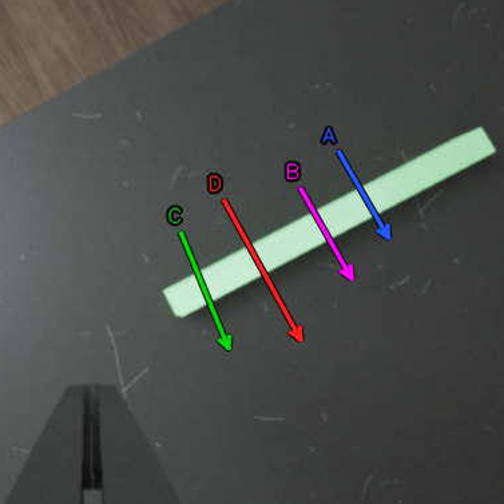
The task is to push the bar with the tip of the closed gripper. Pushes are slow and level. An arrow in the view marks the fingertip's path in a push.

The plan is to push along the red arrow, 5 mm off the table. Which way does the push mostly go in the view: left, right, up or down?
down

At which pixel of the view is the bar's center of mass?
(326, 222)

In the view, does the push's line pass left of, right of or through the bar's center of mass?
Left of it

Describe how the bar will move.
It slides, and turns counterclockwise by about 35° (seen from above).
